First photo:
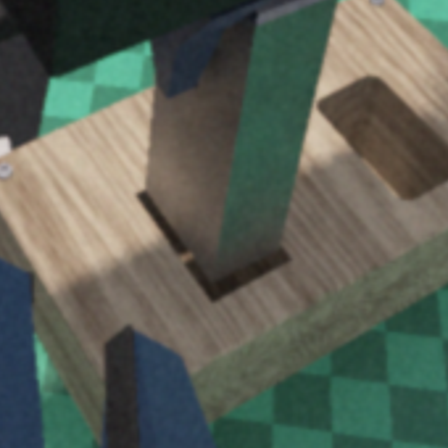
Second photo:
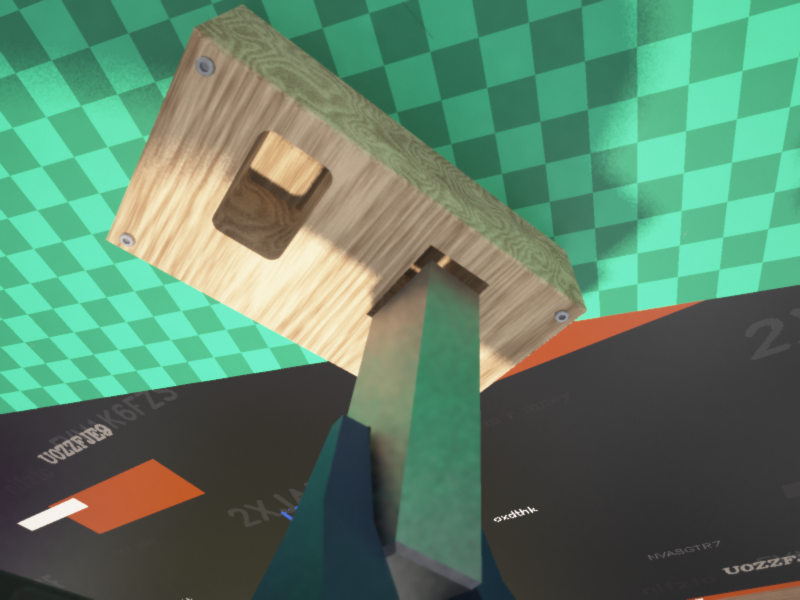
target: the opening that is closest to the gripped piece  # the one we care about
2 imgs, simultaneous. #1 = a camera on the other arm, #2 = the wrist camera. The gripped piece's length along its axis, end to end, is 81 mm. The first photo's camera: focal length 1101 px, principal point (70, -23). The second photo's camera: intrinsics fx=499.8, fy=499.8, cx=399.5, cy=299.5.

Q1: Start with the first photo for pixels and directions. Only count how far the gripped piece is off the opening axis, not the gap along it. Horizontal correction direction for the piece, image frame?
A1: right

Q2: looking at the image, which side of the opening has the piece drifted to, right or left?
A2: left

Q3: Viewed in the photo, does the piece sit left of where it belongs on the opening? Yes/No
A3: Yes

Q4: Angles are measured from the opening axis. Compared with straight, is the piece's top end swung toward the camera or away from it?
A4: The top end is swung away from the camera.

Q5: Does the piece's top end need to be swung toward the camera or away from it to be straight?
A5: The top end needs to be swung toward the camera.

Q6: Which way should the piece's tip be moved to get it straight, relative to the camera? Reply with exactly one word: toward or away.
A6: away
